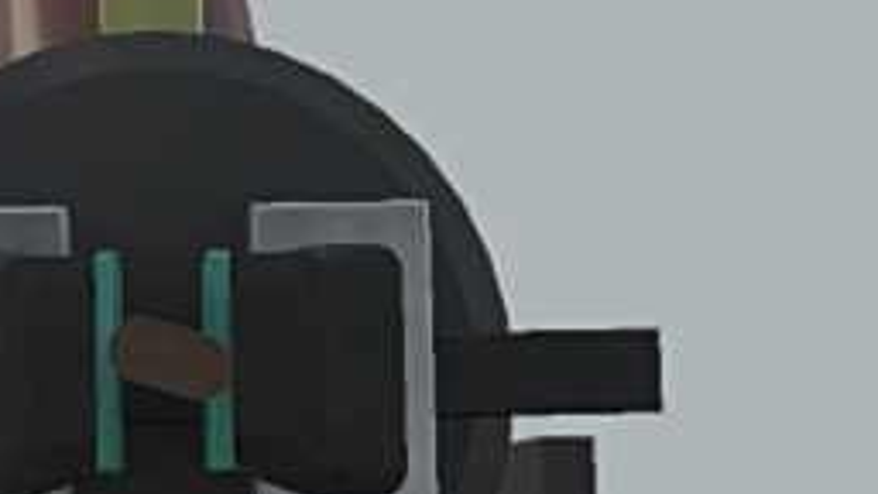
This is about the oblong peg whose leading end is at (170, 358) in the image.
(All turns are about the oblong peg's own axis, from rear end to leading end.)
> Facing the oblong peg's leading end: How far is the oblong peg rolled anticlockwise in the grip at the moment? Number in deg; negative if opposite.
-19
